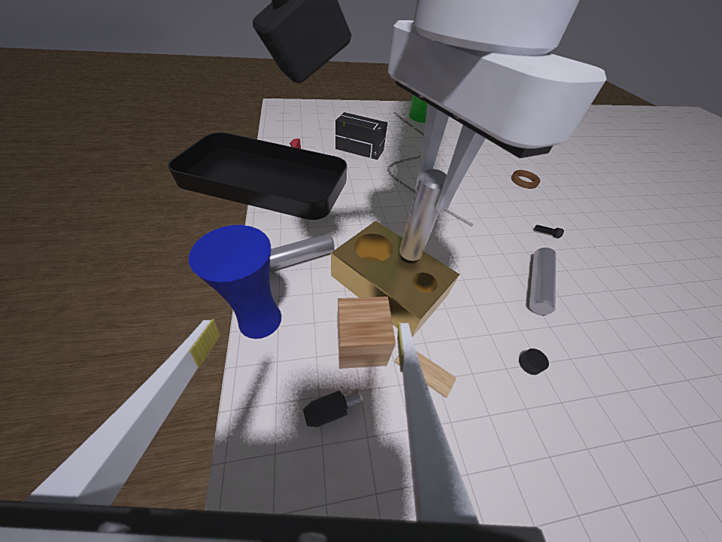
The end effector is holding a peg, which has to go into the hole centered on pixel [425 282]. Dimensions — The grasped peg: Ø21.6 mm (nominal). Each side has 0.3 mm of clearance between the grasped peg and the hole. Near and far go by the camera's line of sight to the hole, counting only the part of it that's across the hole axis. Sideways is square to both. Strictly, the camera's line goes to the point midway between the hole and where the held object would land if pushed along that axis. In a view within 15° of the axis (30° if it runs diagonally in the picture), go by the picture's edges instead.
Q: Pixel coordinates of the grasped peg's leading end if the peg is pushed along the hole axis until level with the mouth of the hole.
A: [409, 257]

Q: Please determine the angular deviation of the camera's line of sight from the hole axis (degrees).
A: 40°

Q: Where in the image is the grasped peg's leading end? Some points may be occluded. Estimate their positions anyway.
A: [410, 252]

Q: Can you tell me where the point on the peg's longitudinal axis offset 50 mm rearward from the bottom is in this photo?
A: [423, 213]

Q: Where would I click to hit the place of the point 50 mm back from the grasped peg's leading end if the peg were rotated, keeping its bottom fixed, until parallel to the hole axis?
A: [423, 210]

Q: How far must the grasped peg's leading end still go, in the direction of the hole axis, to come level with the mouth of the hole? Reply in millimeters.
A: 6 mm

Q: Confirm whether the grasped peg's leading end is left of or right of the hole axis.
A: Left

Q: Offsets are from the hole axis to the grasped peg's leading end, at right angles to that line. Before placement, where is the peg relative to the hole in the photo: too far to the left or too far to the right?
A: It's too far to the left.

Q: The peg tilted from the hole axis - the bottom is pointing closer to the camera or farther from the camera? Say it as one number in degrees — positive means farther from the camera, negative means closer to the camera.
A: 4

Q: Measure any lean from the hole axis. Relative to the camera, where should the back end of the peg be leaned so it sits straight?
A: Away from the camera

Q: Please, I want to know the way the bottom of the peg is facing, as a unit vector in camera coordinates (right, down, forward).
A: [-0.06, 0.58, 0.81]

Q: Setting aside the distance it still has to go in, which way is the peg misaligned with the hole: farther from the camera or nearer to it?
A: Farther

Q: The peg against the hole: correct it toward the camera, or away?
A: toward the camera

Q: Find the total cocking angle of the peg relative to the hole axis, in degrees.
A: 4°
